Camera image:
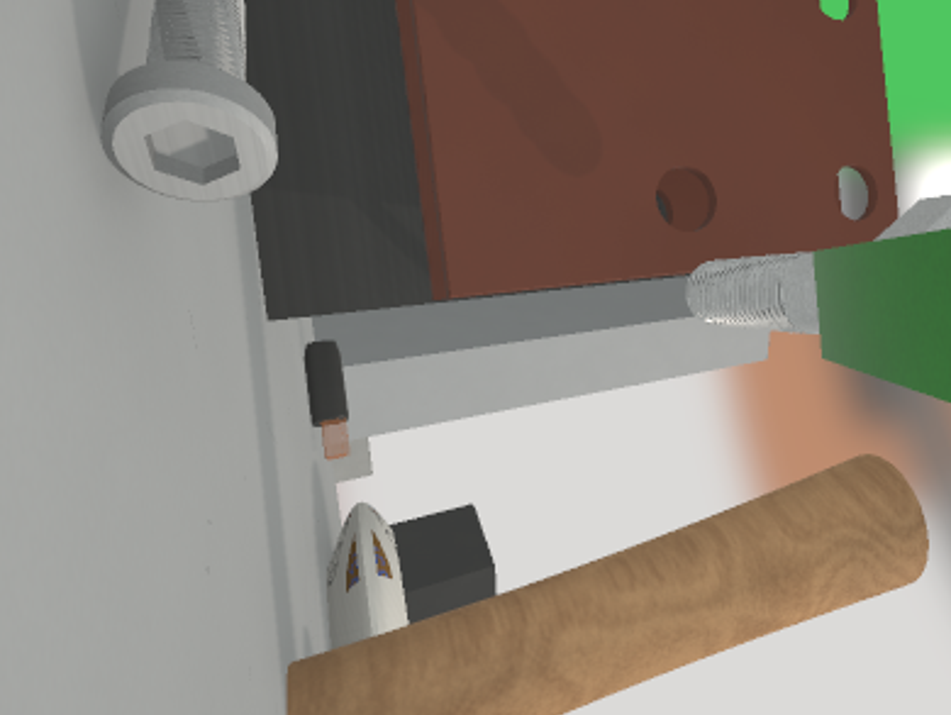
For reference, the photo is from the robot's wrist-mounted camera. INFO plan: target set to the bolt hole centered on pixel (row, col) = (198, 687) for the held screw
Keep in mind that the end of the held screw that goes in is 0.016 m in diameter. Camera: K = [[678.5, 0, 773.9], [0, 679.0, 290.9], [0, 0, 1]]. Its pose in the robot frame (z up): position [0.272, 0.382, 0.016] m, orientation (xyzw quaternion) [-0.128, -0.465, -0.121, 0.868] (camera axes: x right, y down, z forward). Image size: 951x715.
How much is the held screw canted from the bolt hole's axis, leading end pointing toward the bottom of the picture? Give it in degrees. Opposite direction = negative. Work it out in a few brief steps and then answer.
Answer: Leading end at (713, 292)
30 mm back along its center line: (777, 292)
If it were straight, that would be at (780, 288)
The difference has a component of 3.3 px toward the bottom of the picture
At about 4.79 px/mm, that's 3.3 / 4.79 = 0.7 mm
Its rear end leans asin(0.7 / 30) = 1° that way, so its leading end points toward the top of the picture
So: -1

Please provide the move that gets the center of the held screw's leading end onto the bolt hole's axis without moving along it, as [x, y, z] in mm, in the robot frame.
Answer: [-8.8, -23.0, 1.0]

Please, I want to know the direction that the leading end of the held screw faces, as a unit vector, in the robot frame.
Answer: [-0.94, 0.33, 0.02]

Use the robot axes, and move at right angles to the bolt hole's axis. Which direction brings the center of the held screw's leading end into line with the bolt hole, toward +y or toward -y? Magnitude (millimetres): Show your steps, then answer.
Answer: Move toward the bottom of the picture ≈ -24.4 mm, along [0.36, 0.93, 0.10]
Move away from the viewer ≈ 3.5 mm, along [-0.04, -0.09, 1.00]
y: -24.4 × 0.93 + 3.5 × -0.09 = -23.0 mm
So: -y, 23.0 mm

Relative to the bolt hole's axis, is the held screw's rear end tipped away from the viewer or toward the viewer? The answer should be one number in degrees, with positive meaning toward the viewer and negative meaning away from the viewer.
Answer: 1

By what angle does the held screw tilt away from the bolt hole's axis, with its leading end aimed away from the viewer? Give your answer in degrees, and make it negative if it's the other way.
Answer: 1
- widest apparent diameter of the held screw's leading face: 59 px
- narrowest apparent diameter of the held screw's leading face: 53 px
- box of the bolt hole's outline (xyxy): [656, 166, 716, 232]
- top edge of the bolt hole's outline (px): (680, 166)
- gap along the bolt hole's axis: 11.1 mm
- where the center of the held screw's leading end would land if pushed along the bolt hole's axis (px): (694, 293)
